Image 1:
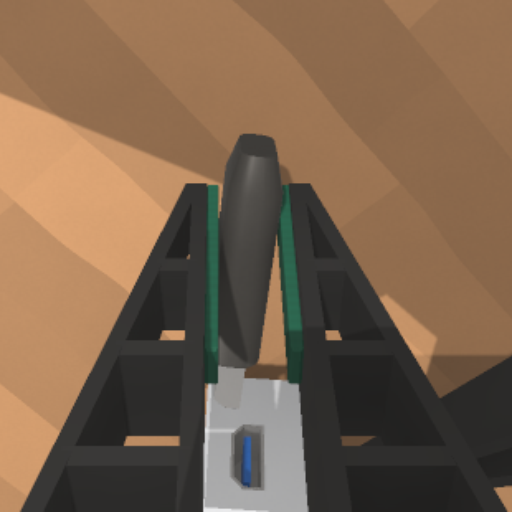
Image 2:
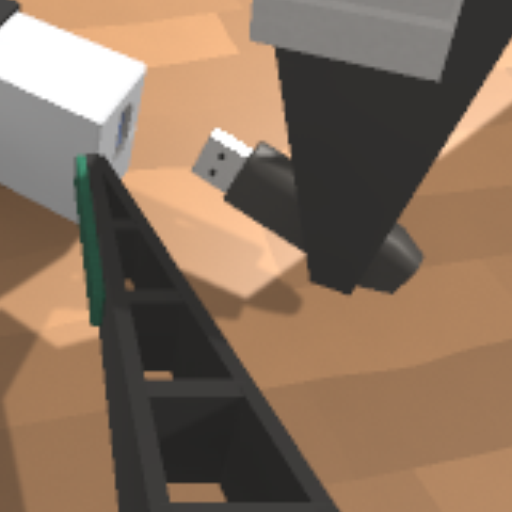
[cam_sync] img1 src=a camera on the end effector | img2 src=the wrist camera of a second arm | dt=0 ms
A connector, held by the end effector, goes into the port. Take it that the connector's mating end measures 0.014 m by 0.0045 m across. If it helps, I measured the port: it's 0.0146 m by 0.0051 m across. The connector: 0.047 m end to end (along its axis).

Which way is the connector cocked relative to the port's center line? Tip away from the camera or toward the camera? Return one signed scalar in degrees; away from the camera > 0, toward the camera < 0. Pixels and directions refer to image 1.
-9
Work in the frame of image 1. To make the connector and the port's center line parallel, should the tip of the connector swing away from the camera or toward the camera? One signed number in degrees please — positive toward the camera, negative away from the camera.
-9
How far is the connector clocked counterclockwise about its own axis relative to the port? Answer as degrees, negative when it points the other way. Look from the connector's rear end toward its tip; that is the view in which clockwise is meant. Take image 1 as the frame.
2
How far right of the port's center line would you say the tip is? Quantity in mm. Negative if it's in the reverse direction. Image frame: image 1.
-5.1
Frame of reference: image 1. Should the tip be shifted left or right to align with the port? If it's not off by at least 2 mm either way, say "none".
Right
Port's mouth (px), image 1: x=247, y=455
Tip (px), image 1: x=225, y=385
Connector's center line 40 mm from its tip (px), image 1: x=253, y=182
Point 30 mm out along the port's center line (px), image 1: x=259, y=331
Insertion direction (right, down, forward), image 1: [-0.06, 0.89, 0.44]
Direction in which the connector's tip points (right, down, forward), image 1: [-0.11, 0.95, 0.30]
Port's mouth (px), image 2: x=123, y=129
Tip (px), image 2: x=204, y=147
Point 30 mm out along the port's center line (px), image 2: x=251, y=187
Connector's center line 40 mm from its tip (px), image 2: x=376, y=255
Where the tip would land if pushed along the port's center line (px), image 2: x=134, y=116
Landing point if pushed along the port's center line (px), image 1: x=220, y=454
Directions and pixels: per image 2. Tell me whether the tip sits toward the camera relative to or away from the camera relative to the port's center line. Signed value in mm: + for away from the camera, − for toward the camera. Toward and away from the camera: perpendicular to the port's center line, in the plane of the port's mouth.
3.5
